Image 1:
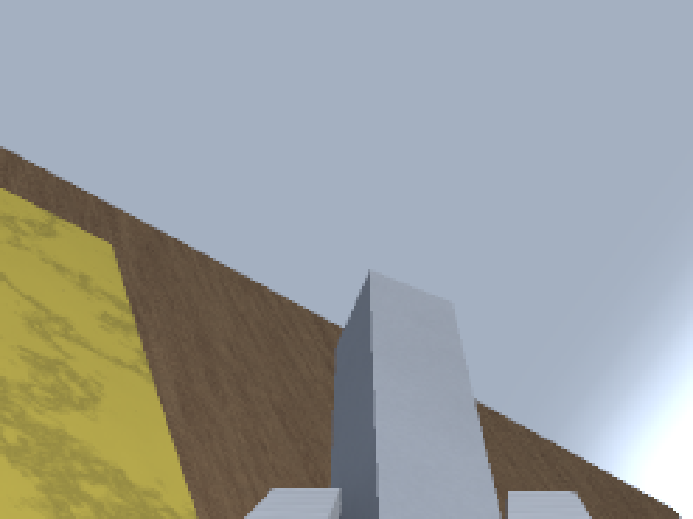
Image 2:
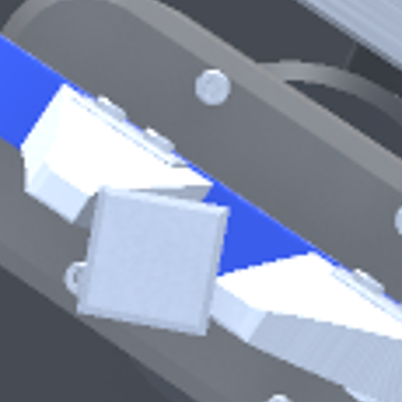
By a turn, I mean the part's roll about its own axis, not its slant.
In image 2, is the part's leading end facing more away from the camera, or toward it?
toward

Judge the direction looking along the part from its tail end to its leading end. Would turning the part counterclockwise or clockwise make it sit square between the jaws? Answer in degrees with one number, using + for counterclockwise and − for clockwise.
+24
